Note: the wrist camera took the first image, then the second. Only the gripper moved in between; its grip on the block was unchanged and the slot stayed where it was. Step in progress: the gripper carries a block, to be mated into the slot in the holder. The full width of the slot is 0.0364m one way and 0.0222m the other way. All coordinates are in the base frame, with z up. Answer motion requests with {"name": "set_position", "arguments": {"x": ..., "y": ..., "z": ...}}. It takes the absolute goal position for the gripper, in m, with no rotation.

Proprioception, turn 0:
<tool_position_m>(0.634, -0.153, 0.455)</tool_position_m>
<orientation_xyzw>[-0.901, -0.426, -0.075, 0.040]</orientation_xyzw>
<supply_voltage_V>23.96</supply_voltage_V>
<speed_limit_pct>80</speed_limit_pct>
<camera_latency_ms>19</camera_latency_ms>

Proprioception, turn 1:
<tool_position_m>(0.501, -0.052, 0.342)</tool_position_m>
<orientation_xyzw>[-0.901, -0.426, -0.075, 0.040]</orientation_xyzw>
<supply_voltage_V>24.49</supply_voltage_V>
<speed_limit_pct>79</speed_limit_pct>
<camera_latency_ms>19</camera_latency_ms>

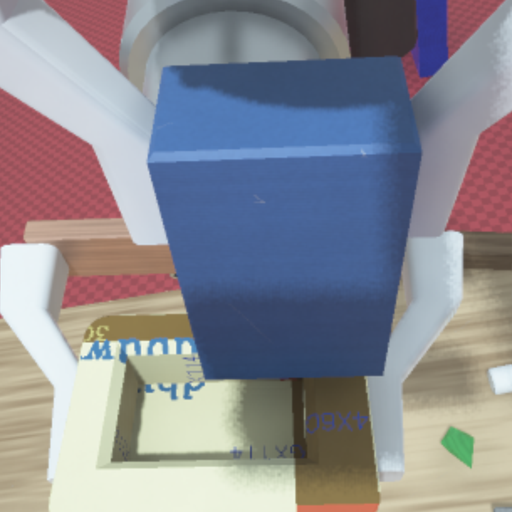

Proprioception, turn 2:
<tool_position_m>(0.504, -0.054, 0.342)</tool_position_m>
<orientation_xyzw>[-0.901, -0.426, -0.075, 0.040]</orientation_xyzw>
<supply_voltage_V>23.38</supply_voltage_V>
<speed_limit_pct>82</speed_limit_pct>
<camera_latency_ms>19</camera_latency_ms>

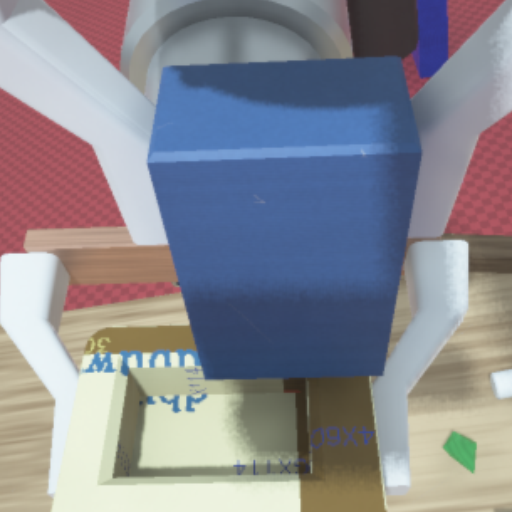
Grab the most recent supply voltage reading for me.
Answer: 23.38 V
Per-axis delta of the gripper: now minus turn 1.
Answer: (0.003, -0.002, 0.000)
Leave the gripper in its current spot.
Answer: {"name": "set_position", "arguments": {"x": 0.504, "y": -0.054, "z": 0.342}}
